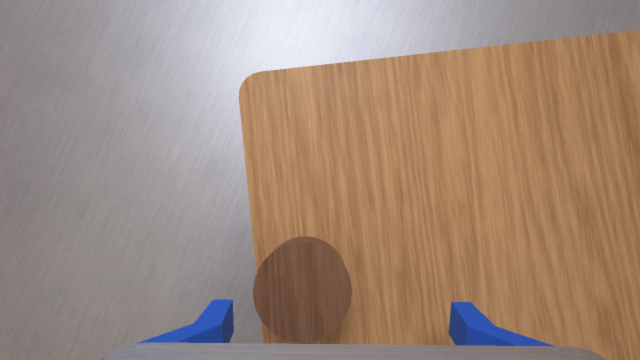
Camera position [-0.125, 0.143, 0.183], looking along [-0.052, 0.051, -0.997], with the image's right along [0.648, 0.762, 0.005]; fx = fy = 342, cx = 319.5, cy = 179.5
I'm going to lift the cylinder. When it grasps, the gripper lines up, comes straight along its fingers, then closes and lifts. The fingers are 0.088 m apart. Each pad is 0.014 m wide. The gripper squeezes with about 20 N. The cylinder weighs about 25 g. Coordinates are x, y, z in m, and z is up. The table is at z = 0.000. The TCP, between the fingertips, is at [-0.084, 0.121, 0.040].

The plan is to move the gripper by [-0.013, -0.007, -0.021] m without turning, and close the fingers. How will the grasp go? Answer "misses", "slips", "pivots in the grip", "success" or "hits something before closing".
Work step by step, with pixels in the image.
Open fingertips: [215, 289] and [403, 291]
Their height above the table: 0.019 m
Way in: clear.
The fingers overlap it by 0.010 m from their tips.
Width at the pads: 0.043 m
Once gripped, the pads press on it head-on.
Weight: about 25 g
Center of mass: [303, 284]
The pads can hold that.
Answer: success

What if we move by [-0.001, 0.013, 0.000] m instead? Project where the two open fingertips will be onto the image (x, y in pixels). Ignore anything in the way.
[256, 293] and [472, 295]
